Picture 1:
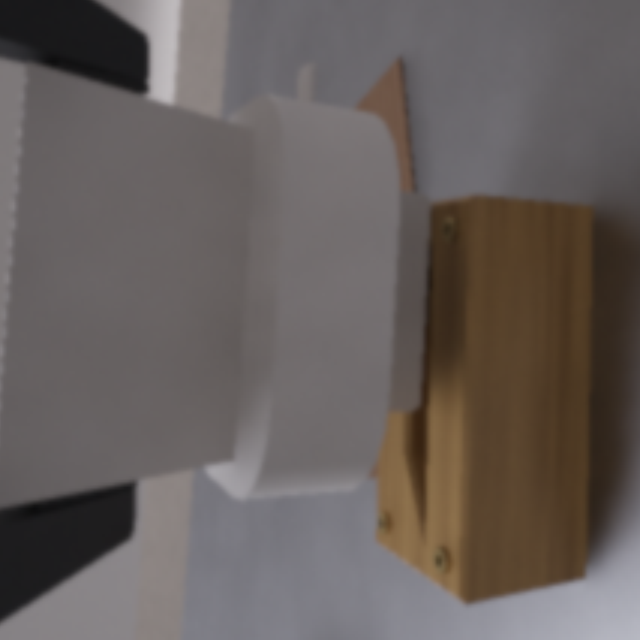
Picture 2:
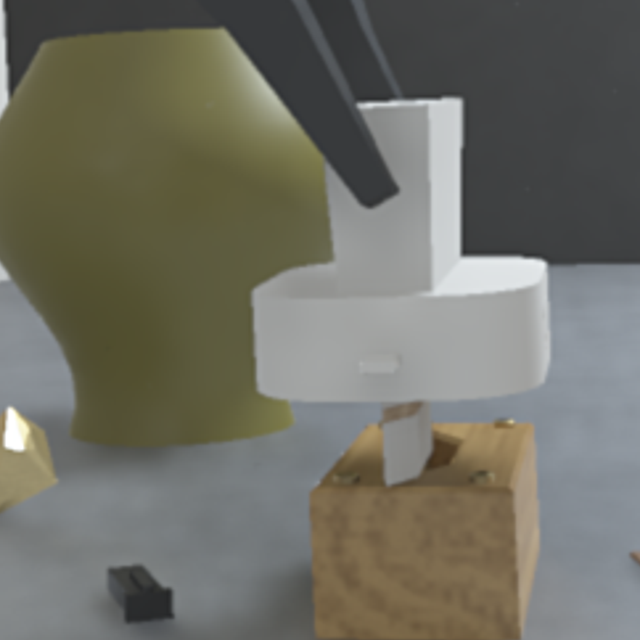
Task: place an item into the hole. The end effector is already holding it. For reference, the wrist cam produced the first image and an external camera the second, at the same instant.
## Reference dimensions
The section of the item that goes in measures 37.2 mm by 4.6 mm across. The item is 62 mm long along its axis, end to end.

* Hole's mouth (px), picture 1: (417,387)
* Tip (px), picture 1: (419,301)
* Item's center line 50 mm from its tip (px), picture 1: (107,286)
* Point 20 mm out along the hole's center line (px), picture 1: (308,393)
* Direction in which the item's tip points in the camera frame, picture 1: [0.86, 0.07, 0.51]
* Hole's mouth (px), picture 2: (433,451)
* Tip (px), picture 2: (412,462)
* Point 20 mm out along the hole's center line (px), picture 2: (428,341)
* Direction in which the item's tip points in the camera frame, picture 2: [0.05, 1.00, 0.04]
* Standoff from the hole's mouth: 0.9 mm
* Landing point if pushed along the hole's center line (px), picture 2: (413,467)
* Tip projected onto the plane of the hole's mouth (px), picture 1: (424,301)

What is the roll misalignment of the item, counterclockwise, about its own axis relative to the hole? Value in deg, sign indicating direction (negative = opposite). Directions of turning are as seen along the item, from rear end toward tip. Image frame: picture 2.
0

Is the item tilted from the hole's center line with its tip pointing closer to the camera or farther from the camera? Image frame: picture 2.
Farther

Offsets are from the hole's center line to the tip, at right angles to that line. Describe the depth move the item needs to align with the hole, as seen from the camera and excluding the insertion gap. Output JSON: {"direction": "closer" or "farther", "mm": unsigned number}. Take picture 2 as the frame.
{"direction": "farther", "mm": 14.8}

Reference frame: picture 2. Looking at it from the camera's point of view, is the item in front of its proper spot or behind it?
front

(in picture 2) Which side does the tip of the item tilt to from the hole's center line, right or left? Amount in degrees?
0°
